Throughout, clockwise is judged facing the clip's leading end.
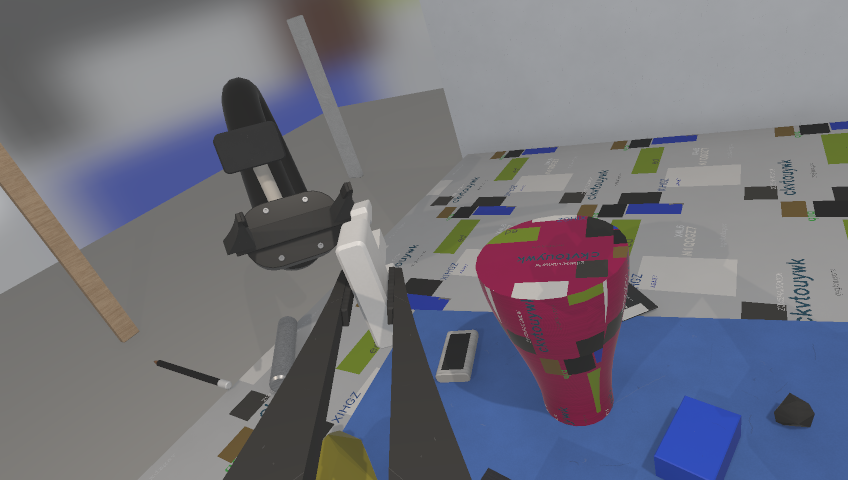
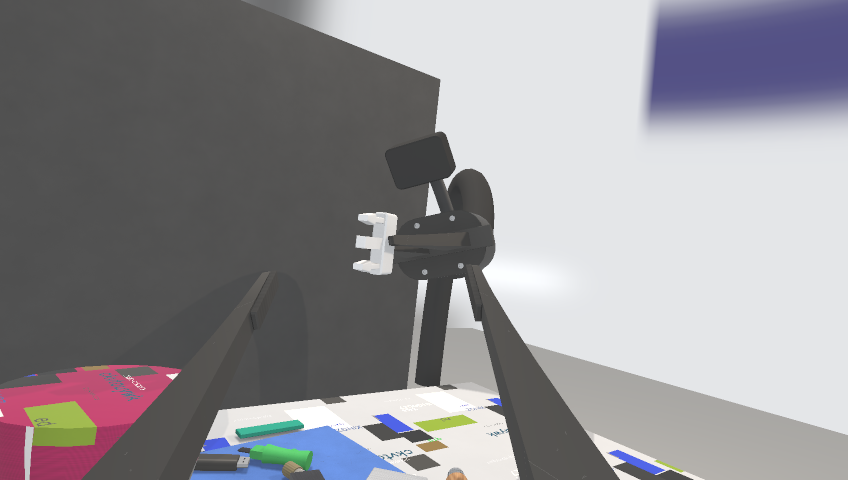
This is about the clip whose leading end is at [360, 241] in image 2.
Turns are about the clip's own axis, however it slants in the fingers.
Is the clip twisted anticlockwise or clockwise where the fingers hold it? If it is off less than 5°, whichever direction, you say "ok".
Clockwise
